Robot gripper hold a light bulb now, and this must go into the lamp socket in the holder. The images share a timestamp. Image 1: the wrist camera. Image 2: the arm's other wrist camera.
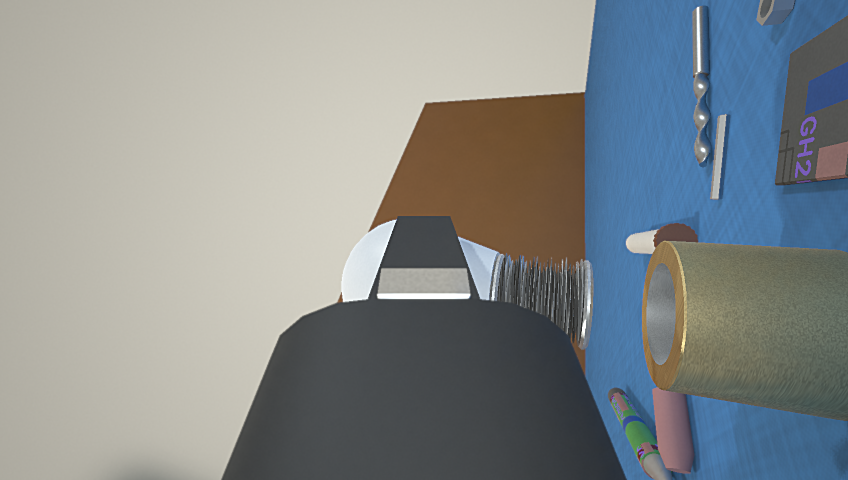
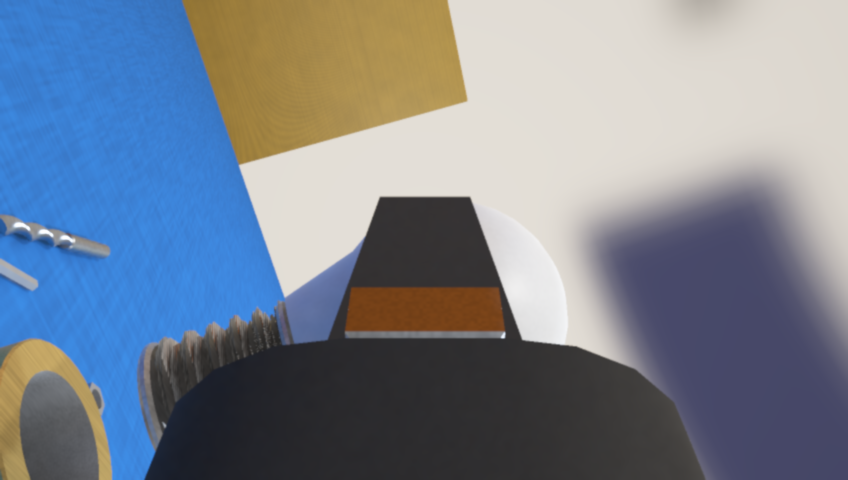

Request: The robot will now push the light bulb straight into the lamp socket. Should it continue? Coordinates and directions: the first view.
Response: Yes. It's lined up and straight, so push it straight in.
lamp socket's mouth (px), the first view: [659, 312]
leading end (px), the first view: [588, 304]
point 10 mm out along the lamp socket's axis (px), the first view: [617, 308]
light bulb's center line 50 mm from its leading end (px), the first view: [422, 286]
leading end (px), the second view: [164, 411]
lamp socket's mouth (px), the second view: [63, 444]
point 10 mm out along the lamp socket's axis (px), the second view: [121, 425]
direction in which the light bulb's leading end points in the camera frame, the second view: [-0.94, 0.30, -0.16]
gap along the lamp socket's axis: 17.4 mm
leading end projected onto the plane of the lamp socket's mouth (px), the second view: [63, 445]
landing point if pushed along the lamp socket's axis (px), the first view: [659, 312]
